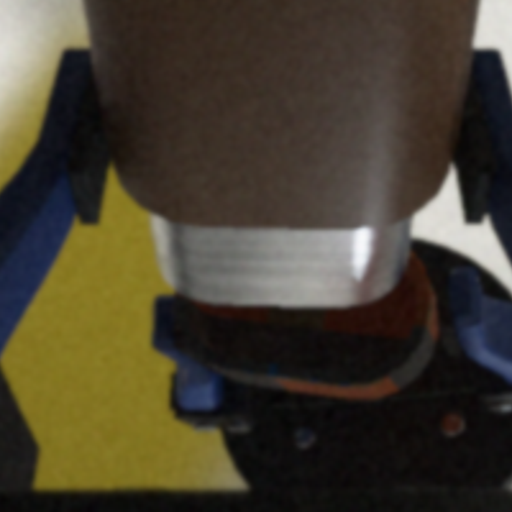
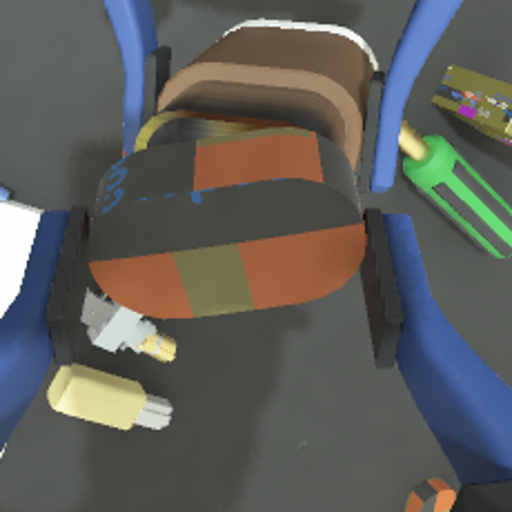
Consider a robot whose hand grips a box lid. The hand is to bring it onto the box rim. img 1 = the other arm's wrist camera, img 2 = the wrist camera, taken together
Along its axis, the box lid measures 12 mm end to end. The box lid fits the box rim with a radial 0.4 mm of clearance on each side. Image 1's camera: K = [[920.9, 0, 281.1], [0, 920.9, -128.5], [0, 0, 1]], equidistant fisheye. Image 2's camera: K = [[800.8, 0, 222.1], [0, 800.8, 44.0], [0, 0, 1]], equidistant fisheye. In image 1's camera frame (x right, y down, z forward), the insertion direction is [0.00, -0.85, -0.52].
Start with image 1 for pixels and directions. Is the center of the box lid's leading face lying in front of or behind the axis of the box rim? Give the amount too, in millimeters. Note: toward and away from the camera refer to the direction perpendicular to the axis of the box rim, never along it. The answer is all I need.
0.5 mm in front
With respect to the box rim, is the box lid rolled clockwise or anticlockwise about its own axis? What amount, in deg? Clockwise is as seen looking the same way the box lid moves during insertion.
11.8° anticlockwise
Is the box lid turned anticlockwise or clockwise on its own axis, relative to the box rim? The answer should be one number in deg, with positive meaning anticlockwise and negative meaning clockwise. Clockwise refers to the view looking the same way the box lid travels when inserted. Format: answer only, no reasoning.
+11.8
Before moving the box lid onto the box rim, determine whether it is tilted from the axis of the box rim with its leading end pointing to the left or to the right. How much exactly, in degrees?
13.5° left
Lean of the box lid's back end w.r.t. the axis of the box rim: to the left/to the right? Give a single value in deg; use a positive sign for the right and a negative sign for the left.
+13.5
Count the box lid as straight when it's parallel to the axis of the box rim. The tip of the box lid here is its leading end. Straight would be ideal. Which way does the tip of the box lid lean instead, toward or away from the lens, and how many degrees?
Toward the lens, 16.6°
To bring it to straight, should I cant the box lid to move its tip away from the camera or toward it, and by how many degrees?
Tip away from the camera, 16.6°
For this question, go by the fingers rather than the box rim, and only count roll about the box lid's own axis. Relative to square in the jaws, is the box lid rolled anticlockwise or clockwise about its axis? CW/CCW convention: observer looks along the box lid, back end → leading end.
anticlockwise
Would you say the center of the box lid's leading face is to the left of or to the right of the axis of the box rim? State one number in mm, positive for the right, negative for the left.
+2.5
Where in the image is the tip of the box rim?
(281, 246)
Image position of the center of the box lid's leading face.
(297, 300)
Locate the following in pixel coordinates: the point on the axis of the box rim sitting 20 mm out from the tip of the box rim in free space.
(281, 317)
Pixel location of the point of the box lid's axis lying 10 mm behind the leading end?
(311, 316)
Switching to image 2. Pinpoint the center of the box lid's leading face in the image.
(225, 200)
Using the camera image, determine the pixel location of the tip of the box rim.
(230, 171)
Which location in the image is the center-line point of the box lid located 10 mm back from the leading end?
(225, 243)
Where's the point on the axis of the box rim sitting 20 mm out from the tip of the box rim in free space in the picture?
(200, 216)
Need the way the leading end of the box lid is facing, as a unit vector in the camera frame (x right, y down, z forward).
[0.01, -0.48, 0.88]
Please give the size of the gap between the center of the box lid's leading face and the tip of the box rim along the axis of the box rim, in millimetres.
14.0
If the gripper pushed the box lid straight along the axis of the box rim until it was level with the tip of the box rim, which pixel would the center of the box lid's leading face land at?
(244, 170)
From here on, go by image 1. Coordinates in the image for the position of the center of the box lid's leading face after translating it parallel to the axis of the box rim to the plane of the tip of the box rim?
(299, 249)
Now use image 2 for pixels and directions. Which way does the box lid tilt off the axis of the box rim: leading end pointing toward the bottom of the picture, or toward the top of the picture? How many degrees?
16.7° up
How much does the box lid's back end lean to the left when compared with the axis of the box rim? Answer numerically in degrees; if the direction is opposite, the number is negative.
-12.7
